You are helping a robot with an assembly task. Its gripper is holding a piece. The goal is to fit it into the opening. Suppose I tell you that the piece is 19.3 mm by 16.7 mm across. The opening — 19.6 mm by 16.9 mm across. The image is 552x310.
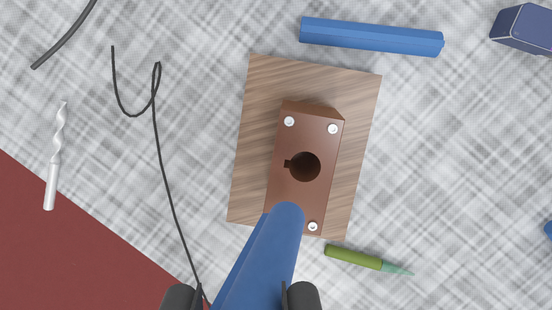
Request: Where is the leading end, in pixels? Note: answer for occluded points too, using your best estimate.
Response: (286, 218)
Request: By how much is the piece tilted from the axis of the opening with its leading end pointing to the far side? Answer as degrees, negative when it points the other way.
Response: 3
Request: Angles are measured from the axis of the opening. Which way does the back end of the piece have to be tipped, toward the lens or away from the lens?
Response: Away from the lens
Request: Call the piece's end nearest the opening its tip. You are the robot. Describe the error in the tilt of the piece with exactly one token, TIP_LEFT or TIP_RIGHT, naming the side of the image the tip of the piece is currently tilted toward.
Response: TIP_RIGHT
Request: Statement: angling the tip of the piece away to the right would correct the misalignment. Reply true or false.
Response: false
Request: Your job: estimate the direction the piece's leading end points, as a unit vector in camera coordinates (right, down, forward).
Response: [0.16, -0.19, 0.97]
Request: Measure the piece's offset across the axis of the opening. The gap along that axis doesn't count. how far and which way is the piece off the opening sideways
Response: 9 mm left
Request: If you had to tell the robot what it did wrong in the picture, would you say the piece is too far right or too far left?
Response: I'd say it's too far left.
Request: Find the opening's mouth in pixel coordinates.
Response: (304, 167)
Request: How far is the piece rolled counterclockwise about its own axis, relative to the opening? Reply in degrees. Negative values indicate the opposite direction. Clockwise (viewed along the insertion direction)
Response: 10
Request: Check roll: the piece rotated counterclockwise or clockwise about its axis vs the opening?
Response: Counterclockwise
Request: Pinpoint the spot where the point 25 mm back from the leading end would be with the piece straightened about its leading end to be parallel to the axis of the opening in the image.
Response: (285, 244)
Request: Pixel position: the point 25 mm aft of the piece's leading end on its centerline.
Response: (278, 241)
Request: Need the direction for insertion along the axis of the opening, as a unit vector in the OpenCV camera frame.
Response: [0.05, -0.24, 0.97]
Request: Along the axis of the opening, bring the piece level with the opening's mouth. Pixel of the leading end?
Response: (288, 193)
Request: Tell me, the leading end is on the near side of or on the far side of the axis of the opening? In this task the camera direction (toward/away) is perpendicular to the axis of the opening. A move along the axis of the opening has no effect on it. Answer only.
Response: Far side
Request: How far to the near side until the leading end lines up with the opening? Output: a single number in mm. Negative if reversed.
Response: 15
